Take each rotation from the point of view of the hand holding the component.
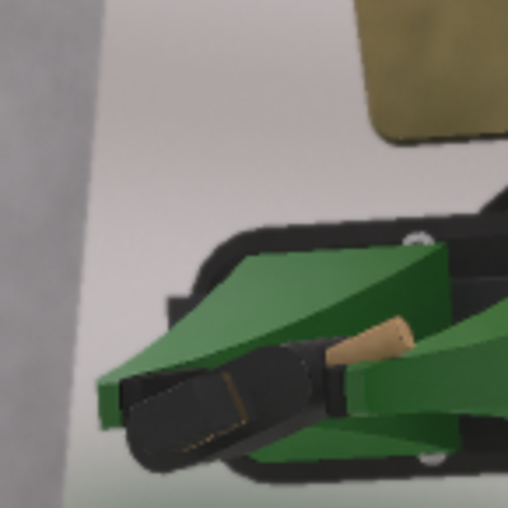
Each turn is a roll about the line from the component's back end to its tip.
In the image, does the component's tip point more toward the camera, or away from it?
toward
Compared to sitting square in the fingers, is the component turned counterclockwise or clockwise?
clockwise
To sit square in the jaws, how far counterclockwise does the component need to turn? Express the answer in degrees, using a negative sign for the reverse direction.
21
